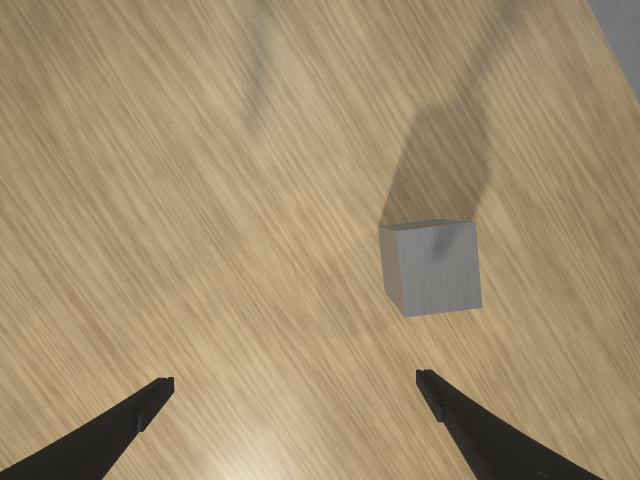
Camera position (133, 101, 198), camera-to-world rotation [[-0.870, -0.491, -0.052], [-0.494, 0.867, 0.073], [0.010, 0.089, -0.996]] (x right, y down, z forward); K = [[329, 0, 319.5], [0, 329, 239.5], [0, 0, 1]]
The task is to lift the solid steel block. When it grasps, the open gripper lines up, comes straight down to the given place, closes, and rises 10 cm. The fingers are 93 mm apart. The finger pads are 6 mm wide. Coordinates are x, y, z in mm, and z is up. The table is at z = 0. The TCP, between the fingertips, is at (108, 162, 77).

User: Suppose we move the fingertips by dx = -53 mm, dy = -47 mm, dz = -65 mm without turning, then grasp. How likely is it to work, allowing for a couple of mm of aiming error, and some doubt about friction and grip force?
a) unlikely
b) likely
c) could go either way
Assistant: a

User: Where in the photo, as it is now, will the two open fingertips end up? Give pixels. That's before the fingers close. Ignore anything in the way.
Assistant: (342, 300) and (502, 296)

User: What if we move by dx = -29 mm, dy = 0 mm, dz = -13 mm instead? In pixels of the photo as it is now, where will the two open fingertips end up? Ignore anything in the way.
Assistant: (248, 400) and (464, 393)

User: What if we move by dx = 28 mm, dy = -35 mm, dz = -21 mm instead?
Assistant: (175, 261) and (388, 255)

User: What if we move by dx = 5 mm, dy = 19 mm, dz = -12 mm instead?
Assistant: (154, 401) and (373, 394)
